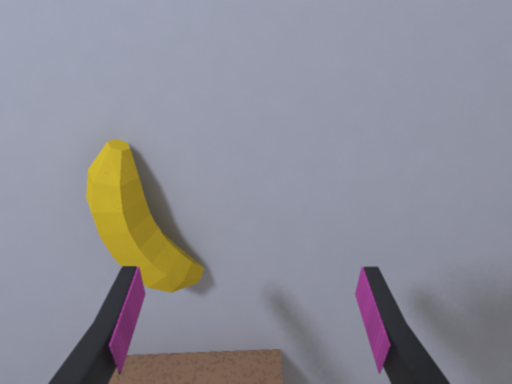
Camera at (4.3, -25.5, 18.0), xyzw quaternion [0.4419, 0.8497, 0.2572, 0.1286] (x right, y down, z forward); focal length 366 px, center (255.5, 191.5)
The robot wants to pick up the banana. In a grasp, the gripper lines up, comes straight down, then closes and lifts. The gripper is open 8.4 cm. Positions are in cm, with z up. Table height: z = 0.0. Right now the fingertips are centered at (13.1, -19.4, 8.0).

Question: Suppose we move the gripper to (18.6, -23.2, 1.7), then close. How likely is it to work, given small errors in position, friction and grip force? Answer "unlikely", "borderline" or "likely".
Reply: borderline

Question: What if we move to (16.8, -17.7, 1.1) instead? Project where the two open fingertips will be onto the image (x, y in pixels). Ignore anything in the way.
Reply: (170, 241) and (309, 241)

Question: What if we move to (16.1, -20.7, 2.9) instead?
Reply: (120, 230) and (279, 231)

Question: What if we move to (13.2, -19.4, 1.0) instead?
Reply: (174, 185) and (326, 185)

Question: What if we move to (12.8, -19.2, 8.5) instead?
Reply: (147, 286) and (370, 287)

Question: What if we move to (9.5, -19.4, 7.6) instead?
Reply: (190, 213) and (426, 214)

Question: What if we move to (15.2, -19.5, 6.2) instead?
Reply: (131, 277) and (316, 277)

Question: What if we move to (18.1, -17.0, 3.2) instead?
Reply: (164, 284) and (309, 284)
